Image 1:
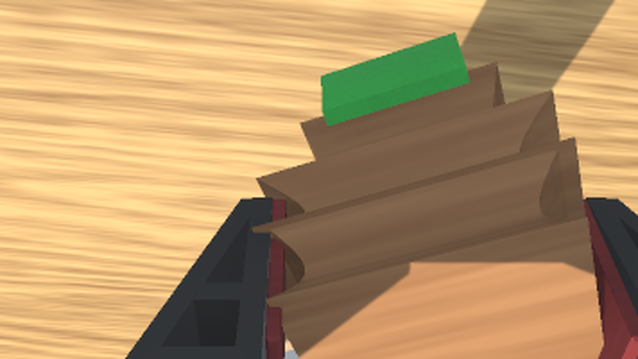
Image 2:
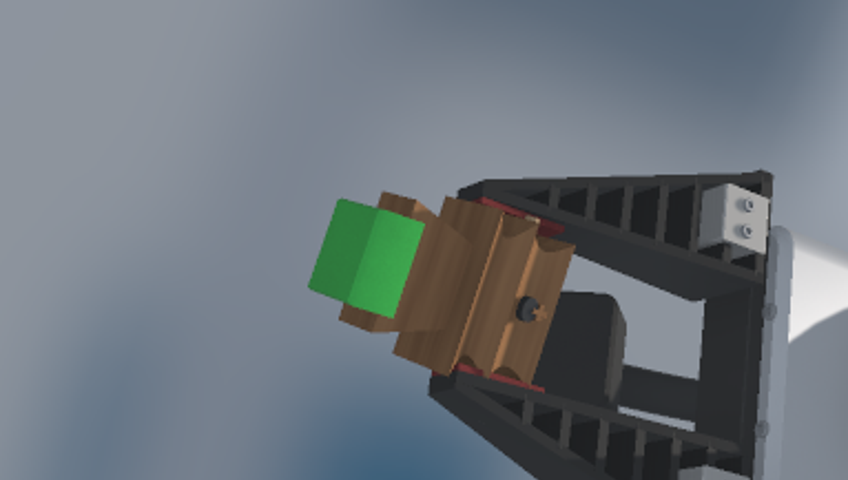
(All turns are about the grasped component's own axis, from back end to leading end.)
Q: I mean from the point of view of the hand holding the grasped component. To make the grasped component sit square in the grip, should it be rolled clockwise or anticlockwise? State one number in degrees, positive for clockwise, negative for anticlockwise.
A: 20
